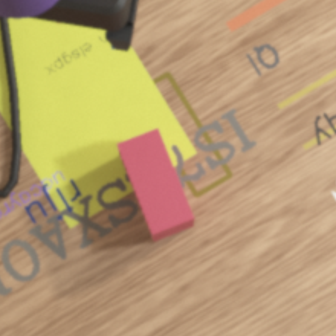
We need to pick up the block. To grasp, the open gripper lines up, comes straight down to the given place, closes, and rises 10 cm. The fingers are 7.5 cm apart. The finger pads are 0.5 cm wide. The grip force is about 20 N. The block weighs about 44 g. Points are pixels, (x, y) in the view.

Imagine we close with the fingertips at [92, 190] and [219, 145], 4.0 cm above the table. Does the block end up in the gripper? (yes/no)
no
